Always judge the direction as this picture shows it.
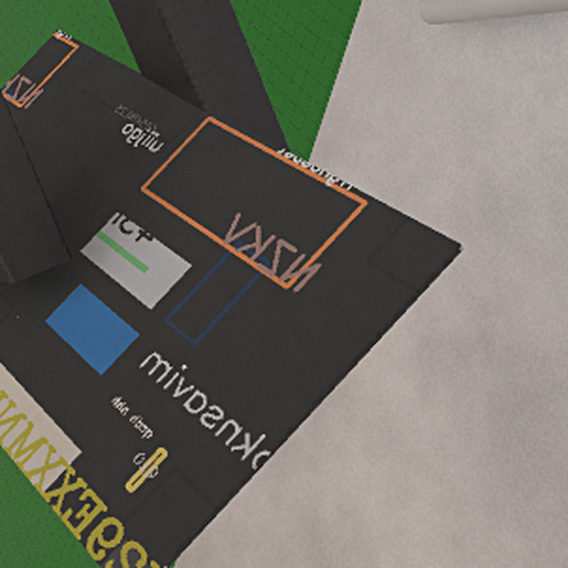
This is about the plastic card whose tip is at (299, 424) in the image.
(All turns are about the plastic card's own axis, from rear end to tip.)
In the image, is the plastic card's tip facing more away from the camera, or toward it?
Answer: Toward
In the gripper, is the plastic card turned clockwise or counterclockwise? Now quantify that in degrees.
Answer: Counterclockwise, 27°
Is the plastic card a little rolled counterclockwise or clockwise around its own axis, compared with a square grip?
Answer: Counterclockwise
